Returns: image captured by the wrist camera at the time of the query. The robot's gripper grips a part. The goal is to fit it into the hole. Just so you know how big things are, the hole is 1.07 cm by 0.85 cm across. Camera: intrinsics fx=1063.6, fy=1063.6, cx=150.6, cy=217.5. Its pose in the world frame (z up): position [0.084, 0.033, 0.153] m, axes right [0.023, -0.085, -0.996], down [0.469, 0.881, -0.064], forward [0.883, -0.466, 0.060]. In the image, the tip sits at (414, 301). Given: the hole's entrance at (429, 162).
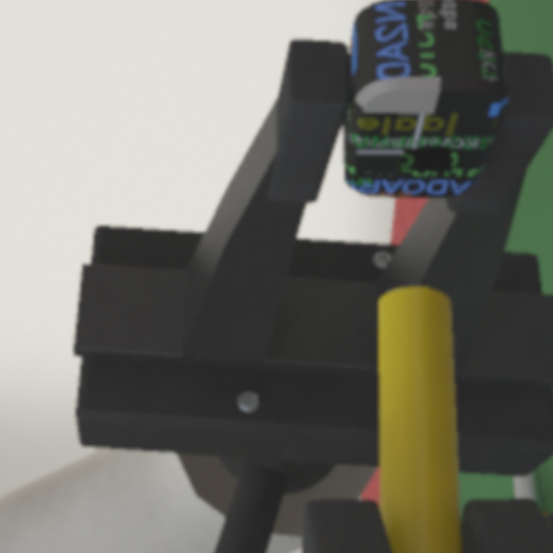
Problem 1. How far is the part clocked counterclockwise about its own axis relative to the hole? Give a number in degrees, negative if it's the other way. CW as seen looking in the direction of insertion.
0.4
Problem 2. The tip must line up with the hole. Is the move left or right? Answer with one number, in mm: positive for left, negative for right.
-3
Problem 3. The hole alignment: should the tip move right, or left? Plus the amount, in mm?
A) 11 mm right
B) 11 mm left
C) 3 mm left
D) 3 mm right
D
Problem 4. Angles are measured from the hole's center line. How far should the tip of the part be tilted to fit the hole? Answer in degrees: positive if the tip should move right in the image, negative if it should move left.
-1.5°
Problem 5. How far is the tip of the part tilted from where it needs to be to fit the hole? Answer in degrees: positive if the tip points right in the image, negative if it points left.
+1.5°
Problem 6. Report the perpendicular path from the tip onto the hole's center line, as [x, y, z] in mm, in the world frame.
[1.3, -0.1, -3.9]
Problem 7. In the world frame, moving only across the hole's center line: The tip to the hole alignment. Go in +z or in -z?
-z
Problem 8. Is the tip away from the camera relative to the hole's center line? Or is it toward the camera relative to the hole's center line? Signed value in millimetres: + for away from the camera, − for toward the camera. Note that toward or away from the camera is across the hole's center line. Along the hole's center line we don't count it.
-2
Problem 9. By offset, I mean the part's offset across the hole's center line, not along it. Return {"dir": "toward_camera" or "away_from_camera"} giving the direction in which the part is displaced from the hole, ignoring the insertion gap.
{"dir": "toward_camera"}
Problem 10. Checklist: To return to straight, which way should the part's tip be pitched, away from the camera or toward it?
The tip should be pitched 3.3° toward the camera.
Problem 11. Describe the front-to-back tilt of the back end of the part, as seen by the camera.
Leaning toward the camera
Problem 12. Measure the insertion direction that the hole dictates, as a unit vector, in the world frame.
[0.00, -1.00, 0.02]
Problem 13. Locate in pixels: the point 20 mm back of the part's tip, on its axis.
(417, 429)
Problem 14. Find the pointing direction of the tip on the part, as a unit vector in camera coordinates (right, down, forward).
[0.10, -0.85, 0.51]
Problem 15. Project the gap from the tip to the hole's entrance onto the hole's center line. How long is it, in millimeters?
25 mm
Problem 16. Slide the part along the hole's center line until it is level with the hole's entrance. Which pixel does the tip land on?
(406, 157)
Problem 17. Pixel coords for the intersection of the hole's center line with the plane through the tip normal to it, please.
(438, 306)
